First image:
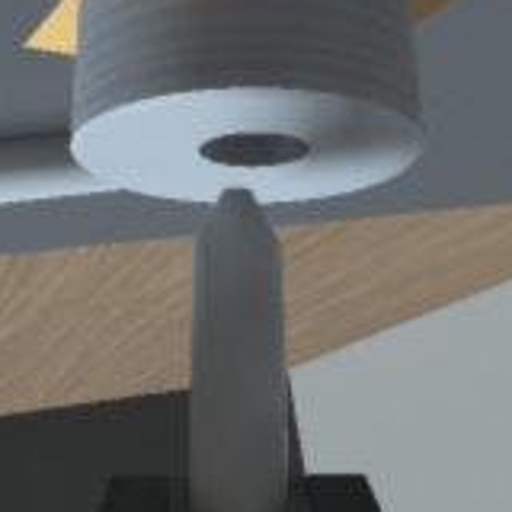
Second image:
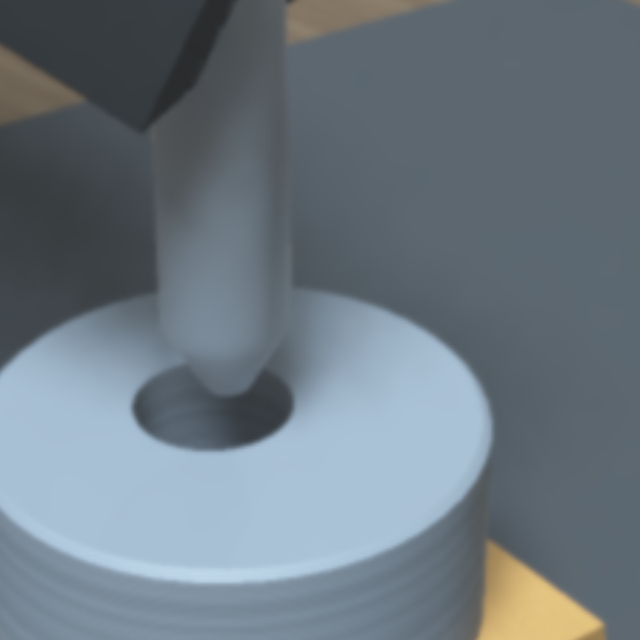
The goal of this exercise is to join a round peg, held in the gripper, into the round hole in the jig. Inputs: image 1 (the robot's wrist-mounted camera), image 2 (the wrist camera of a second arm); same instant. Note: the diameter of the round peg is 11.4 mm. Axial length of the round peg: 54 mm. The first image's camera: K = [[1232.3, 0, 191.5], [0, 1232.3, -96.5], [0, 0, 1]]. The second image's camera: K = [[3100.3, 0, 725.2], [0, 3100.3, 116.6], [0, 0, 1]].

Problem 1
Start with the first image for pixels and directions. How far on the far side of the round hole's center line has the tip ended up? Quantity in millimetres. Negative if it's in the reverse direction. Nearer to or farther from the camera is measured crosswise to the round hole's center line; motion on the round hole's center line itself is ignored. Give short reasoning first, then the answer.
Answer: The first image: tip at [236, 191], round hole at [254, 150]
The second image: tip at [228, 383], round hole at [213, 404]
Let g be the gap along the axis, d the offset away from the first image's camera, and s the offset to the right in the first image
s ≈ -2.3 mm
In the first image it looks 5.2 mm out along the axis: 0.95 g + 0.31 d = 5.2
In the second image it looks 1.3 mm across the axis (right is positive): 0.88 d + 0.47 s = 1.3
Solving: g = 4.6 mm, d = 2.7 mm
Final answer: 2.7

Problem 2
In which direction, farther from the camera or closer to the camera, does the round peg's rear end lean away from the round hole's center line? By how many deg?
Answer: 1 degree closer
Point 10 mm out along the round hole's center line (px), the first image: [256, 228]
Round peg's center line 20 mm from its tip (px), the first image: [238, 354]
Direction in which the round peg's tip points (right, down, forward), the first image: [0.01, -0.87, 0.50]
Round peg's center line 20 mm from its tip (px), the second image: [222, 189]
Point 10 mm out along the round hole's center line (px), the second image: [212, 311]
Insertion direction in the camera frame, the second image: [-0.07, 0.87, 0.48]
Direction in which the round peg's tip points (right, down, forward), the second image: [-0.05, 0.87, 0.49]
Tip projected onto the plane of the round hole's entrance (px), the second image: [228, 425]
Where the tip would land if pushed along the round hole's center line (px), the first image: [236, 157]

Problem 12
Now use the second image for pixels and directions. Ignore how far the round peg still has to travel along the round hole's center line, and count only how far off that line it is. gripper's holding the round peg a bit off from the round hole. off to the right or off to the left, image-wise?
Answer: to the right
